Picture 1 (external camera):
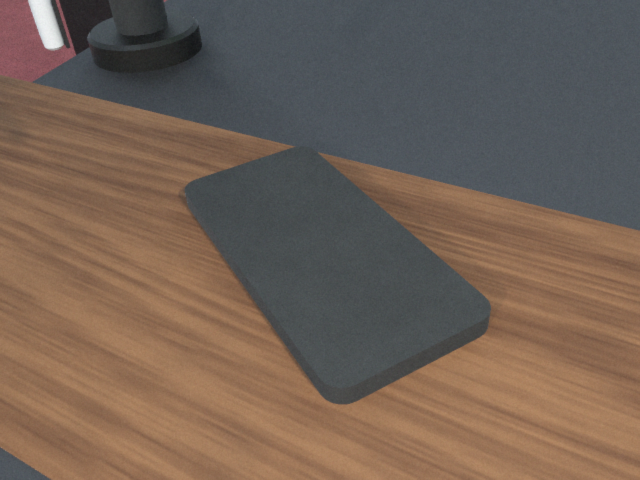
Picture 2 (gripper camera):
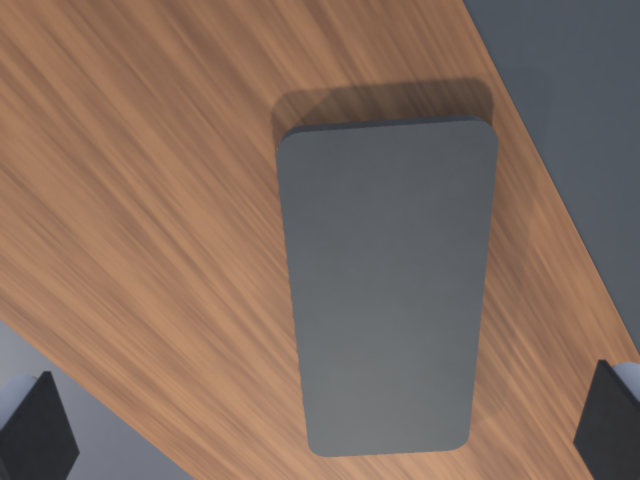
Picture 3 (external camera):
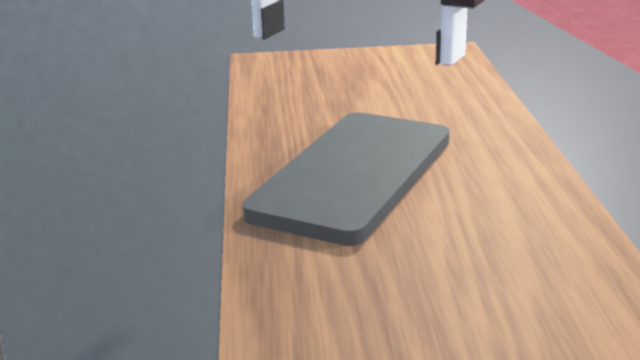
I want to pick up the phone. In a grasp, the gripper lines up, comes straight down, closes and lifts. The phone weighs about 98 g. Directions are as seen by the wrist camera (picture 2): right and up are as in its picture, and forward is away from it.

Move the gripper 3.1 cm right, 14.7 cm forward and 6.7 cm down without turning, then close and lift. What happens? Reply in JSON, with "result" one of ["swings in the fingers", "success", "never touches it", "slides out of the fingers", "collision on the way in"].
{"result": "success"}

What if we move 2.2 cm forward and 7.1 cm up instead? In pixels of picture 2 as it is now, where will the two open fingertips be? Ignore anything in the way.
[114, 84] and [534, 74]

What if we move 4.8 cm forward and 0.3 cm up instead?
[153, 343] and [493, 336]
